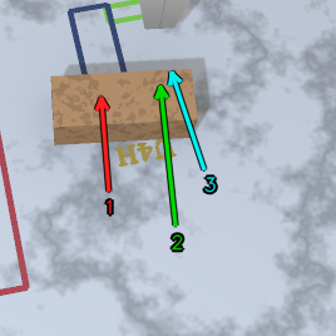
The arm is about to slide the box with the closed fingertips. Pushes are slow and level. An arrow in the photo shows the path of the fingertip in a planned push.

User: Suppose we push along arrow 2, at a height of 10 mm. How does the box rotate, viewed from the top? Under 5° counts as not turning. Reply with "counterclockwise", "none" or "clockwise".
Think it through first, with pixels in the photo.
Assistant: The push goes from [175, 224] to [160, 87].
In the photo, it goes mostly up.
The center of mass is at [122, 107].
The push's line passes right of the center of mass.
Pushing up, right of the center of mass, turns it counterclockwise.
Answer: counterclockwise
